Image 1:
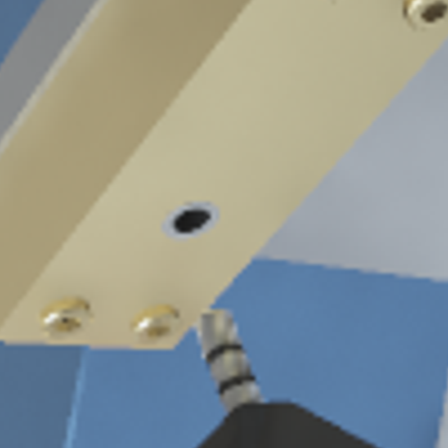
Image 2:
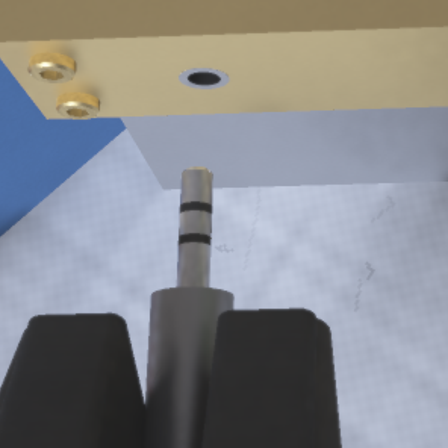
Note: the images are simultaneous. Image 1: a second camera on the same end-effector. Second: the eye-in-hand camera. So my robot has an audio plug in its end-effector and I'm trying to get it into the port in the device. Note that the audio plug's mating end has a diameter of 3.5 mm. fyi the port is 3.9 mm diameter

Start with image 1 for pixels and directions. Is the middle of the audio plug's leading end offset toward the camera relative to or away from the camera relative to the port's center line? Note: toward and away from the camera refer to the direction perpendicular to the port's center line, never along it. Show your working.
Image 1: tip at x=211, y=316, port at x=191, y=220
Image 2: tip at x=197, y=169, port at x=204, y=78
Let g be the gap along the axis, d the offset away from image 1's camera, and s the offset to the right in image 1
s ≈ -1.3 mm
In image 1 it looks 9.1 mm out along the axis: 0.82 g + 0.57 d = 9.1
In image 2 it looks -0.4 mm across the axis (right is positive): -0.6 d + 0.8 s = -0.4
Solving: g = 11.8 mm, d = -1.1 mm
Final answer: toward
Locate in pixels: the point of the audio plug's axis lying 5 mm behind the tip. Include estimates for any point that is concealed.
x=227, y=360
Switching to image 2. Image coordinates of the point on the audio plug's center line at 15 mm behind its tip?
x=192, y=305
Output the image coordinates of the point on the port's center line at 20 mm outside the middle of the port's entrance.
x=198, y=245
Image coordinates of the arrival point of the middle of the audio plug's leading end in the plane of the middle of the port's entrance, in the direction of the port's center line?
x=201, y=72
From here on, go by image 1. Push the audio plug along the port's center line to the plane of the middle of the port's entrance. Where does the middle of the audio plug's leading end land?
x=176, y=218
